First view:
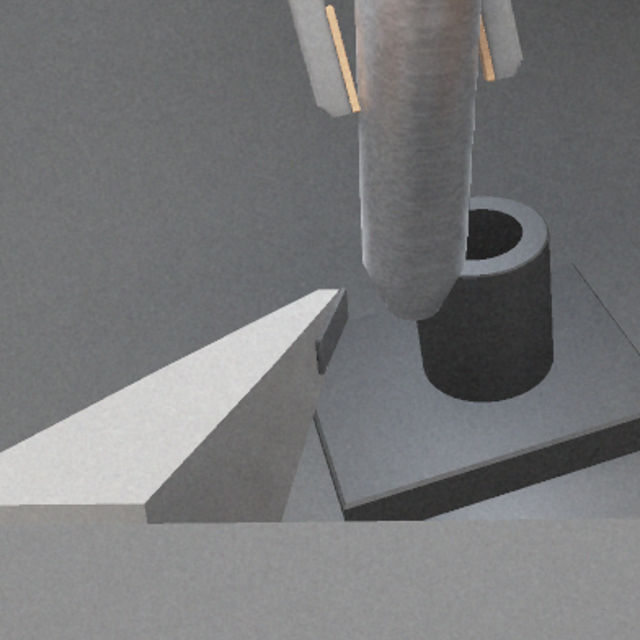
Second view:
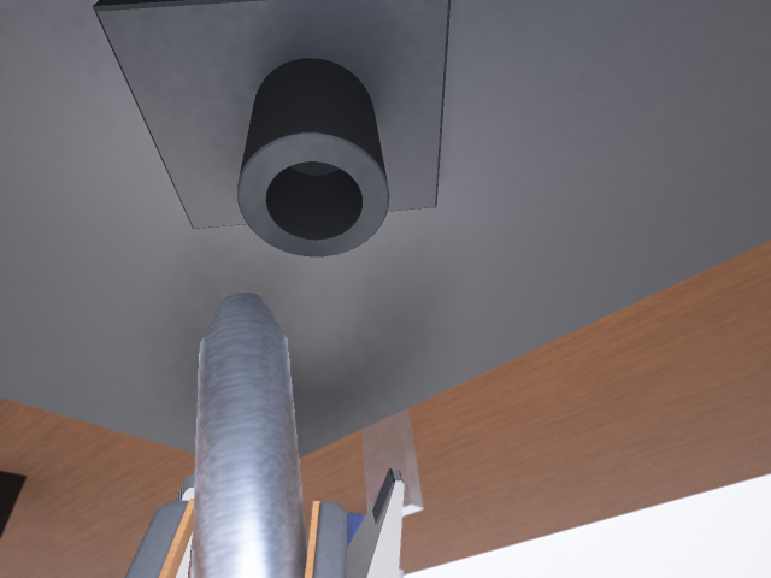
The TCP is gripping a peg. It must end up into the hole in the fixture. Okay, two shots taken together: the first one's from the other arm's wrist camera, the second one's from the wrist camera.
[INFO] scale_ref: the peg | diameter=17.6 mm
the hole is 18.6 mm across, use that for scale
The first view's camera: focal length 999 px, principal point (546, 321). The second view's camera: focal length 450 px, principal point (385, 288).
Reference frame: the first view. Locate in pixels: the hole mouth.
(477, 233)

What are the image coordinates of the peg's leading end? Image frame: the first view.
(413, 302)

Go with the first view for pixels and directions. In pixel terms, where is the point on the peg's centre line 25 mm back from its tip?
(415, 185)

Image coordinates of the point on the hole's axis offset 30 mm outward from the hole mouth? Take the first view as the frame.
(464, 97)

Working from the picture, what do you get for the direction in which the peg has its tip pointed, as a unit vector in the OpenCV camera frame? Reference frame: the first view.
[-0.10, 0.73, 0.67]

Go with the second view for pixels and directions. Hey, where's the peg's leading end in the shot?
(243, 305)

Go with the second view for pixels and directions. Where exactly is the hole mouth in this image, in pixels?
(315, 203)

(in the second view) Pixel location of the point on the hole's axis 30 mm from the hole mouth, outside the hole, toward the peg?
(315, 326)

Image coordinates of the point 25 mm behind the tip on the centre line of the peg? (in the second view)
(246, 412)

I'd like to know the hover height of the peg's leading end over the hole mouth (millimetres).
4.5

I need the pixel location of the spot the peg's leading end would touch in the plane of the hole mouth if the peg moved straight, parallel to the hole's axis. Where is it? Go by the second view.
(245, 290)

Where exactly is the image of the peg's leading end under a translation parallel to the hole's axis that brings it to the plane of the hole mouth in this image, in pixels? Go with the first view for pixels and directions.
(416, 321)

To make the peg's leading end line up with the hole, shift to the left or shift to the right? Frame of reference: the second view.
right

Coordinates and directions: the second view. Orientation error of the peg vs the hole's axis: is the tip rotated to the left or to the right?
left

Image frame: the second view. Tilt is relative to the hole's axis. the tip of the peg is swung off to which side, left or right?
left

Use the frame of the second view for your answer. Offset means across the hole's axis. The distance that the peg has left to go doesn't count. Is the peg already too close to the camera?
No

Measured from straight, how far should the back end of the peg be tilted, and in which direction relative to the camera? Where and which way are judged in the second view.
4°, toward the camera

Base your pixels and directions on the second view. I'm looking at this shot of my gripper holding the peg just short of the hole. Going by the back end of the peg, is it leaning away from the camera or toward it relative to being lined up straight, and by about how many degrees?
Away from the camera, 4°
